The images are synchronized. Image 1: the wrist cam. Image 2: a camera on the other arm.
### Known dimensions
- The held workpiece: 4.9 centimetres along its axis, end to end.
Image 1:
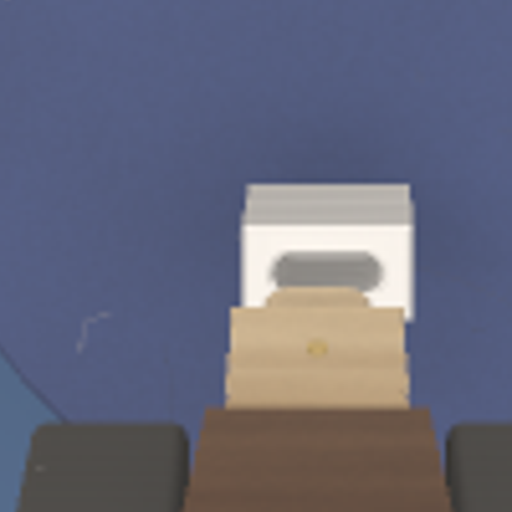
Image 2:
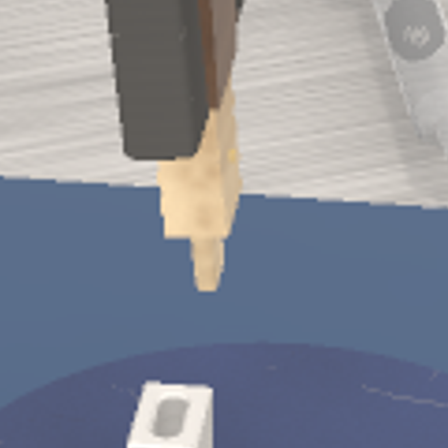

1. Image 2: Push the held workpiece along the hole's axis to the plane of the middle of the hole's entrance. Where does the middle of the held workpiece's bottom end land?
(210, 416)
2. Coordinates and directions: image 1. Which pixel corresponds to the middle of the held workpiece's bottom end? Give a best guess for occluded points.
(317, 301)
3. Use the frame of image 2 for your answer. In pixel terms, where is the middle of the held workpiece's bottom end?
(210, 275)
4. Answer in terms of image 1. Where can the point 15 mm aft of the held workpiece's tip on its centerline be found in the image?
(317, 398)
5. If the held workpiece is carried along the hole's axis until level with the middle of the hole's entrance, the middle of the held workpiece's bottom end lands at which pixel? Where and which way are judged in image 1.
(322, 218)
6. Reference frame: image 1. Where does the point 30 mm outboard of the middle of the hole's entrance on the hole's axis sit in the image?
(319, 423)
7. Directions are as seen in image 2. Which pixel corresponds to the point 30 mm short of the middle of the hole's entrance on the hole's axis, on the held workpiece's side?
(167, 184)
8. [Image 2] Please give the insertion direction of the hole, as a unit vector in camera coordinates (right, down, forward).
[0.01, 0.78, 0.62]
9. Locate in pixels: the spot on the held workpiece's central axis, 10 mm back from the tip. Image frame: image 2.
(202, 196)
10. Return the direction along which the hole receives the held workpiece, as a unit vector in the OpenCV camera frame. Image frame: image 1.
[0.02, -0.44, 0.90]
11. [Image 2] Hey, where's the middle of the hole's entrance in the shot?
(169, 414)
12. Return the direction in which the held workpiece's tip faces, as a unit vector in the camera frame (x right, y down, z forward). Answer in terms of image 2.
[0.10, 0.78, 0.62]
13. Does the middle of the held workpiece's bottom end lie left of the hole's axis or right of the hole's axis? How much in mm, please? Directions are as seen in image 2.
4.7 mm right
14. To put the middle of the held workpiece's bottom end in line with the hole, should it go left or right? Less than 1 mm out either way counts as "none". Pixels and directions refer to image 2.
Left
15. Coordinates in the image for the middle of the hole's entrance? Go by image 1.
(327, 275)
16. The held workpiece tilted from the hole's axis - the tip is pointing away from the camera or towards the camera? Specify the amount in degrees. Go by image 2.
0°
